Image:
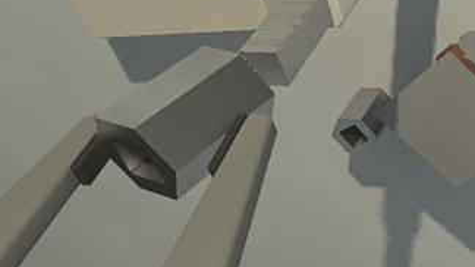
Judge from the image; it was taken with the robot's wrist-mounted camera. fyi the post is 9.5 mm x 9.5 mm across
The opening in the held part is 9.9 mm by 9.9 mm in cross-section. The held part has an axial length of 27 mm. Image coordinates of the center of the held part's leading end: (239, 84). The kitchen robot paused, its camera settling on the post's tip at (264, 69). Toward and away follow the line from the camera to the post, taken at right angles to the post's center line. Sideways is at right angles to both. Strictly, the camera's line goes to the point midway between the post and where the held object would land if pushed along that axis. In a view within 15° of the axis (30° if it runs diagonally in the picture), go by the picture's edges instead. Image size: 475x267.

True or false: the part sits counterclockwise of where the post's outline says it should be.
True.

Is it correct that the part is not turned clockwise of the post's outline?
Yes

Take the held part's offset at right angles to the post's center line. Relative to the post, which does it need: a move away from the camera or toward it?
away

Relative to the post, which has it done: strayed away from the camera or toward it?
toward

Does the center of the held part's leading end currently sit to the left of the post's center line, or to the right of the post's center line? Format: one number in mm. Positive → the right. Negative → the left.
-2.1

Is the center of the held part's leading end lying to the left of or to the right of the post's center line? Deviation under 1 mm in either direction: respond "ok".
Left

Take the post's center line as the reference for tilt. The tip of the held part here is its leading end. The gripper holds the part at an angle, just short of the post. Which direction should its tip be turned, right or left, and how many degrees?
Left, 14 degrees
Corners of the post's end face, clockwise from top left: (236, 51), (276, 52), (290, 86), (251, 84)
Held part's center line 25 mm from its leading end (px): (144, 154)
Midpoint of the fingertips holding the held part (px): (184, 121)
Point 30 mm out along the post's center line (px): (197, 158)
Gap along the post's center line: 8.5 mm
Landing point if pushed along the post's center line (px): (256, 61)
